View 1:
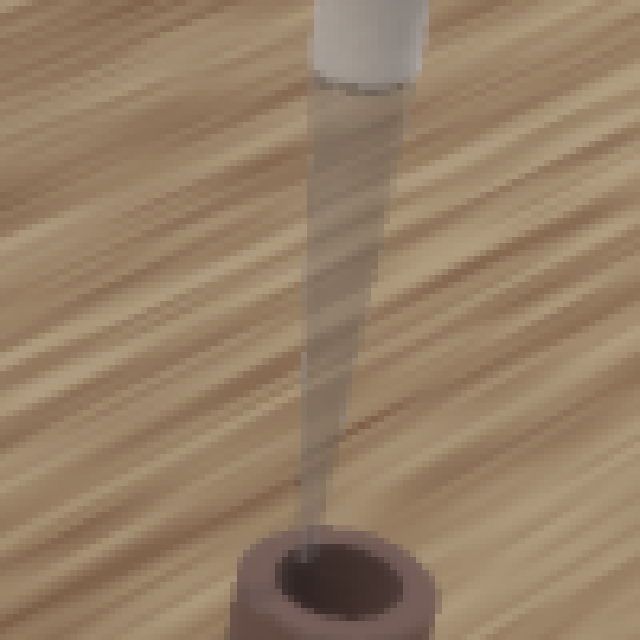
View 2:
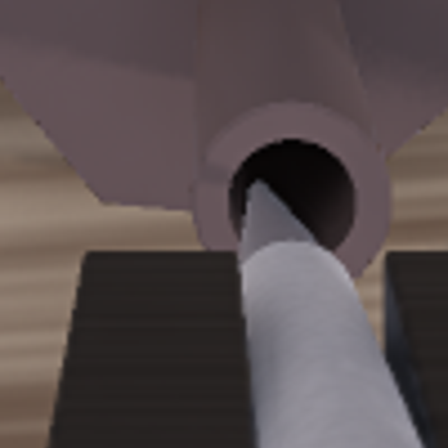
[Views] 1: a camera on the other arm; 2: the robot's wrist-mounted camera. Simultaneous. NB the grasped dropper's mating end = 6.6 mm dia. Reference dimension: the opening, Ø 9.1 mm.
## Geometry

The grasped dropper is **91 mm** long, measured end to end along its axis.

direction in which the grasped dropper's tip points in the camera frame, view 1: [-0.03, 0.85, 0.52]
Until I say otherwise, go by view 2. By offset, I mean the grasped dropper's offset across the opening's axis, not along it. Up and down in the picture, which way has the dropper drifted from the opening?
Up
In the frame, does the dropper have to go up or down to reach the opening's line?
It has to go down in the frame.
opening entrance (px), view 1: [338, 580]
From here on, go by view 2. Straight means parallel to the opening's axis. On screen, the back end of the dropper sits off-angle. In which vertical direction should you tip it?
Down
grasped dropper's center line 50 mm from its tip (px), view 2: [309, 364]
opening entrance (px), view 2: [292, 203]
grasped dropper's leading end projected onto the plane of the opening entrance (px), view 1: [301, 582]
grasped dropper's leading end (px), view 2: [258, 191]
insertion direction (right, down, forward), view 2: [0.03, -0.03, 1.00]
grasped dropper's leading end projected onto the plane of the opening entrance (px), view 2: [258, 184]
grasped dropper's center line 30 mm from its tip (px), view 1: [353, 161]
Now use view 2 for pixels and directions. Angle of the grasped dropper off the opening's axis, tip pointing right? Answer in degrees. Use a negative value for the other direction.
-2
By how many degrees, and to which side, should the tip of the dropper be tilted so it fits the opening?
2° to the right
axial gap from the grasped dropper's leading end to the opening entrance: 2.1 mm
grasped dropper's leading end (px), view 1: [305, 559]
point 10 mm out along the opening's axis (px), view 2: [297, 241]
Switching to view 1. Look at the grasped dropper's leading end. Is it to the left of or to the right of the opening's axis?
left
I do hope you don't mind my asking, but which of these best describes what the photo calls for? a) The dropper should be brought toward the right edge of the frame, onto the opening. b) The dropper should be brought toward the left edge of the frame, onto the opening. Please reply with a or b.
a
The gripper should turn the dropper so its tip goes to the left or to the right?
So the tip goes to the left.
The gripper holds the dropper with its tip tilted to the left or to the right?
The tip is tilted to the right.
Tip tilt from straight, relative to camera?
4° toward the camera.
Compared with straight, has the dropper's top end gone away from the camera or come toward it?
Away
